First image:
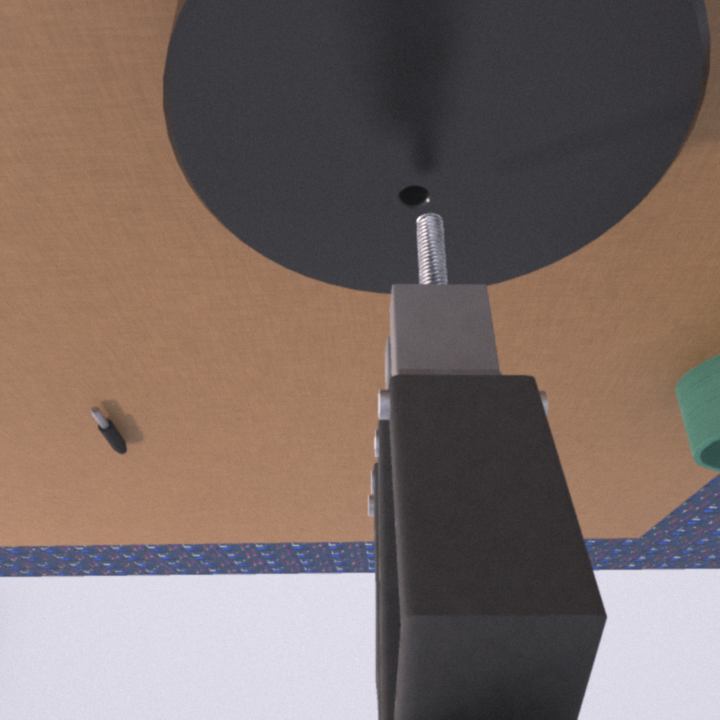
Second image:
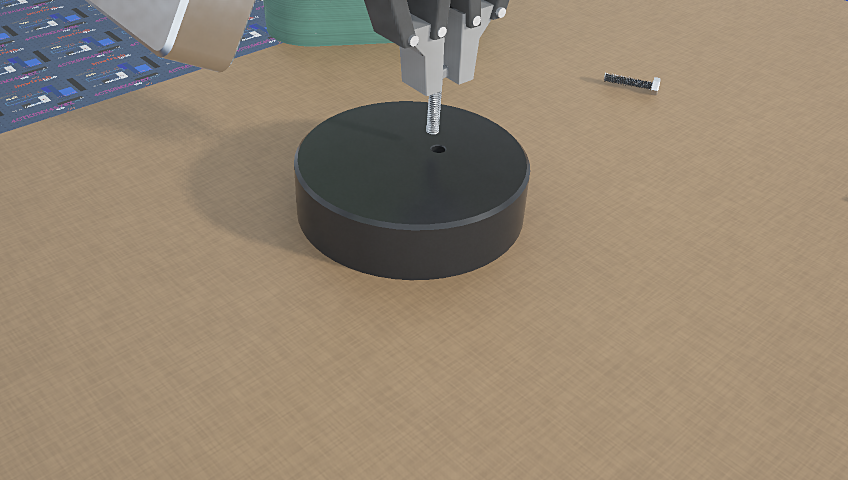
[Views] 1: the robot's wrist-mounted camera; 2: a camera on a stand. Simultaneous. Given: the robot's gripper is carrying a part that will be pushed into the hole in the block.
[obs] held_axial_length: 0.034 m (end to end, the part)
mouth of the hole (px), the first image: (414, 197)
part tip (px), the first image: (429, 220)
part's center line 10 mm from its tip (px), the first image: (431, 256)
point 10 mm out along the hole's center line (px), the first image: (415, 230)
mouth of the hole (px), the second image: (438, 148)
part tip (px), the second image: (432, 131)
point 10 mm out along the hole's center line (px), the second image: (439, 130)
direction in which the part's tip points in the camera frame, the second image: [-0.06, 0.80, 0.60]
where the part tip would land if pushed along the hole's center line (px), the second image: (431, 147)
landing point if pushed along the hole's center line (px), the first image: (427, 192)
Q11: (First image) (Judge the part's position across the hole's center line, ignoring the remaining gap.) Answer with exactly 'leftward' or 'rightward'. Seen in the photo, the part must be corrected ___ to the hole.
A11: leftward
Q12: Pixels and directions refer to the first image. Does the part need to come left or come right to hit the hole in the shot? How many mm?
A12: Left, 3.2 mm
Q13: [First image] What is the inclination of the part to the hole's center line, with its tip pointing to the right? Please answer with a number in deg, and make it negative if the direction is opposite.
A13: 0
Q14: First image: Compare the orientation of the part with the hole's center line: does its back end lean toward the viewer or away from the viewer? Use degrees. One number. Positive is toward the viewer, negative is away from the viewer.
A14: -1
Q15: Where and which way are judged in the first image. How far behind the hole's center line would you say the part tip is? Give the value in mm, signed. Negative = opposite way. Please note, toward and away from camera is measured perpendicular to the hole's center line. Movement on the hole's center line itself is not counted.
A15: -1.3
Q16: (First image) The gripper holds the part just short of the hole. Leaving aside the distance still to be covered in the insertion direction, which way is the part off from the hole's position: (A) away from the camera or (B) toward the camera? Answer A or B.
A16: B
